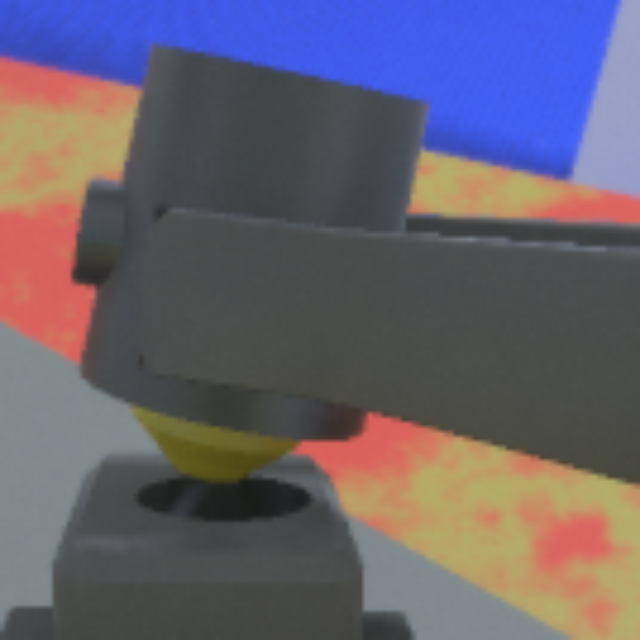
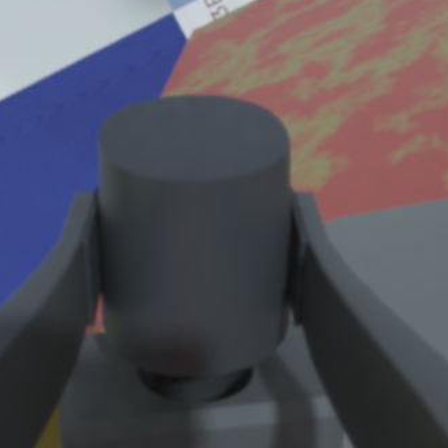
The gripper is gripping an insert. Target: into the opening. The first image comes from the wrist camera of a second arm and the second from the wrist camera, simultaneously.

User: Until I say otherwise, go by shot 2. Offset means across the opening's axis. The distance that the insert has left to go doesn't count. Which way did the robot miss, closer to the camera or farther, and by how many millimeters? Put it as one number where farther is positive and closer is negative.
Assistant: +2 mm

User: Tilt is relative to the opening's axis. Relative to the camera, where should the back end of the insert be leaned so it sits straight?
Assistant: Away from the camera
